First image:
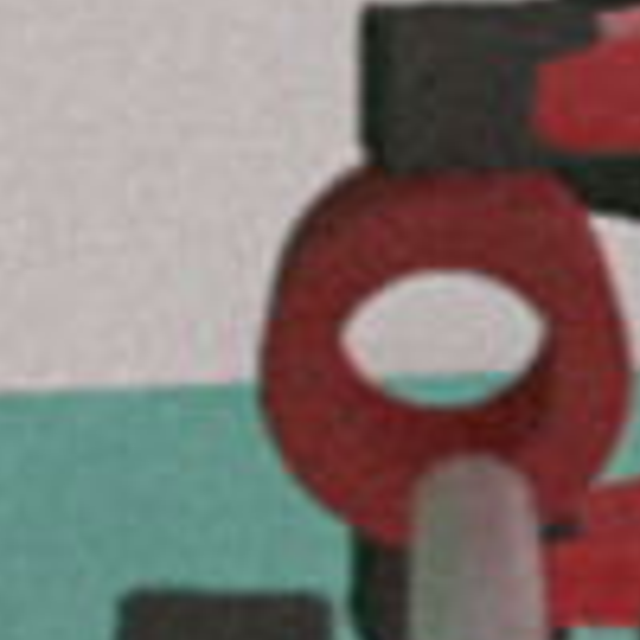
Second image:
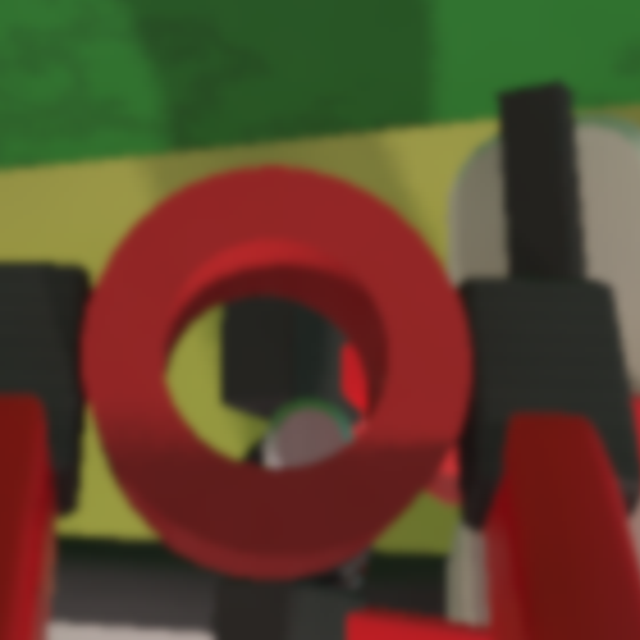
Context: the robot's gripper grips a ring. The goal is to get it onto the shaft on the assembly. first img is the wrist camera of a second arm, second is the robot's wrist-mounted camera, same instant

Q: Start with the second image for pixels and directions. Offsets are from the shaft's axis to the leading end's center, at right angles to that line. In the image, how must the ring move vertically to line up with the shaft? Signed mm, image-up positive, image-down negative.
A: -1.6 mm

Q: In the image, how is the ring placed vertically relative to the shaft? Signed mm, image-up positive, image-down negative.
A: +1.6 mm

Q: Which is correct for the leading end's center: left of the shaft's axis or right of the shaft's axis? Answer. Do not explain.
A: Left

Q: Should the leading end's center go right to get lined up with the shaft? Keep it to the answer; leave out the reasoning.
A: Yes

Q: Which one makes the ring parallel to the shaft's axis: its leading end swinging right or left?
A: Right

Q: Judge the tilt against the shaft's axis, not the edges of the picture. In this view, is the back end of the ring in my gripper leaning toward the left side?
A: No
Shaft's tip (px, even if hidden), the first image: (471, 503)
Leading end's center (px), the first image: (445, 379)
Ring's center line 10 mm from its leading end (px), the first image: (442, 327)
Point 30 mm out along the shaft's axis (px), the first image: (460, 313)
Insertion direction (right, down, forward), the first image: [-0.01, 0.32, -0.95]
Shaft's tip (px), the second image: (310, 444)
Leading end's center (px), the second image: (266, 394)
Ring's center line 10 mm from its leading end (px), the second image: (273, 362)
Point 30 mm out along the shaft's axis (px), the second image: (319, 354)
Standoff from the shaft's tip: 10.6 mm
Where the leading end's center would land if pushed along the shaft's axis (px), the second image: (266, 422)
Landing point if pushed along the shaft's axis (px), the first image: (447, 453)

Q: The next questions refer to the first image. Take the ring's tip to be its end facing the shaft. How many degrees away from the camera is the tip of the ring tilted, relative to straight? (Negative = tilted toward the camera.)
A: -3°

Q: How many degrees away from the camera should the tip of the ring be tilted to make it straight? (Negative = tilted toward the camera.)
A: 3°
